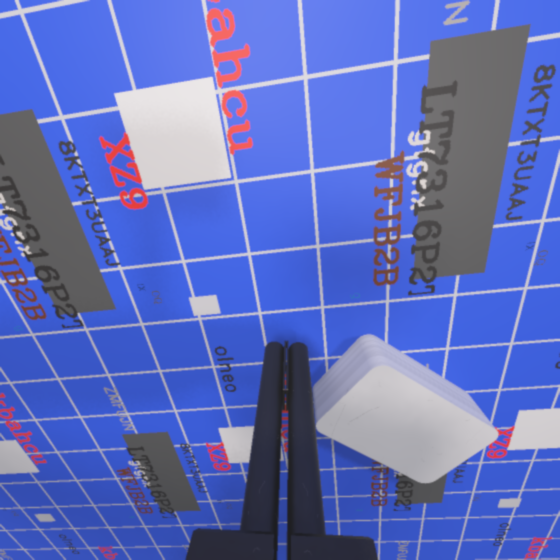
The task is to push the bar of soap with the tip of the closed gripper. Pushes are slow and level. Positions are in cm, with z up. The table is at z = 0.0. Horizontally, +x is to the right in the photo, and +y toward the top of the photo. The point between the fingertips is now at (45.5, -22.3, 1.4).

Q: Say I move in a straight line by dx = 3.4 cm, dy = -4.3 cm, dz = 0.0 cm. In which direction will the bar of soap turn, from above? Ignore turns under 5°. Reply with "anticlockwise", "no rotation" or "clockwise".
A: anticlockwise

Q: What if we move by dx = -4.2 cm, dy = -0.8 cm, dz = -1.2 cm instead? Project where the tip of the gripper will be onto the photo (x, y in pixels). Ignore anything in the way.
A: (218, 347)
